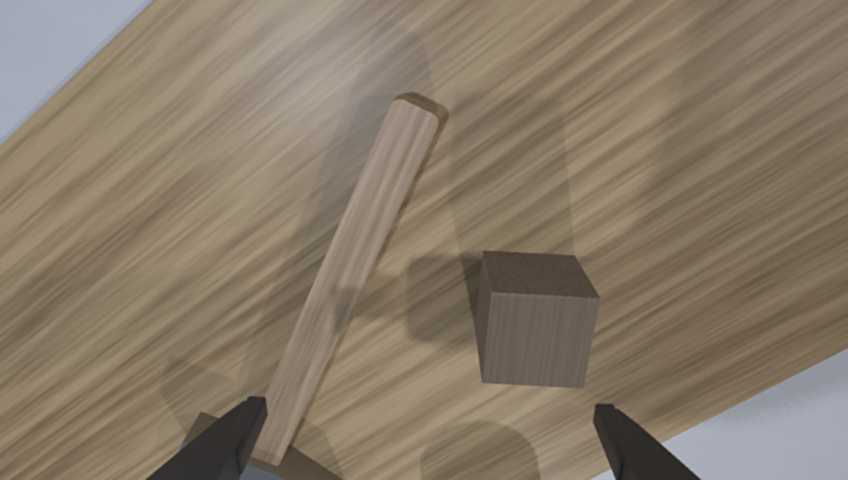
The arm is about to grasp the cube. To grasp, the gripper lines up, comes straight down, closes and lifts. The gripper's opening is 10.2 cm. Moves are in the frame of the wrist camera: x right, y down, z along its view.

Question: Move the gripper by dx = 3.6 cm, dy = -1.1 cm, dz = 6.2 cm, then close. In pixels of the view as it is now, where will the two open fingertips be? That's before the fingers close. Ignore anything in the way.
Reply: (393, 336) and (632, 341)

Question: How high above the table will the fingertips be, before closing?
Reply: 3.5 cm

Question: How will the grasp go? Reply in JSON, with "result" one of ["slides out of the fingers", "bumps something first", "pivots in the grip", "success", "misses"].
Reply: {"result": "success"}

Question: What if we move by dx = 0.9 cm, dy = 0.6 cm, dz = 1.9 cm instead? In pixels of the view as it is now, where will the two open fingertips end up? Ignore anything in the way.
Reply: (309, 407) and (603, 413)

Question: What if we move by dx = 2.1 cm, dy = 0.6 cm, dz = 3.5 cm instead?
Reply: (348, 392) and (618, 398)

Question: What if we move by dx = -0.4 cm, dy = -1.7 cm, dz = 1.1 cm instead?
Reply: (265, 344) and (571, 349)

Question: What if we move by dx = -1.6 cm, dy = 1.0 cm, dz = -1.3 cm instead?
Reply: (198, 454) and (552, 462)

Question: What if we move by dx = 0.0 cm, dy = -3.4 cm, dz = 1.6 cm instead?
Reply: (281, 293) and (578, 298)

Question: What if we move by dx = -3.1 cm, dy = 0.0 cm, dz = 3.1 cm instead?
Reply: (208, 380) and (483, 386)

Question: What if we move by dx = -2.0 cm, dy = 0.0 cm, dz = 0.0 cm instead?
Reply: (204, 405) and (529, 412)
